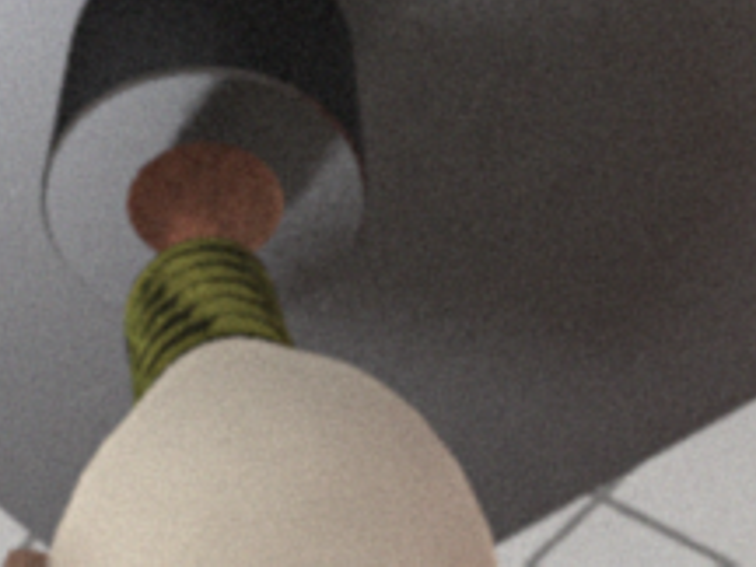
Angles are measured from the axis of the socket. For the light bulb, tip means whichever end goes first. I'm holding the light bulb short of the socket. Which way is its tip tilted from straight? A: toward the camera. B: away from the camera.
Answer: B
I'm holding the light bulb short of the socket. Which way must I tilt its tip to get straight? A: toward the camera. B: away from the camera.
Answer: A
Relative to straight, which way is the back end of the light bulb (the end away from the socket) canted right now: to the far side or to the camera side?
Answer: Camera side
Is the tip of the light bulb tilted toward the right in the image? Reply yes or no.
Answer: no
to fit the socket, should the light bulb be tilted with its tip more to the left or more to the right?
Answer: right
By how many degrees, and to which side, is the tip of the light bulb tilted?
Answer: 11° to the left
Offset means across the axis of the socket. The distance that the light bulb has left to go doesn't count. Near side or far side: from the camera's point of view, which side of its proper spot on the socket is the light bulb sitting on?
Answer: Far side
